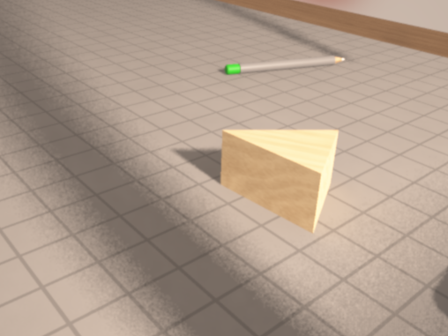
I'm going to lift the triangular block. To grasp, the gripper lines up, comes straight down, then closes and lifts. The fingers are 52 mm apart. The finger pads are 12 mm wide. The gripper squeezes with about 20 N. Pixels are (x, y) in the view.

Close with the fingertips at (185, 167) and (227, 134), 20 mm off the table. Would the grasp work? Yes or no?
No
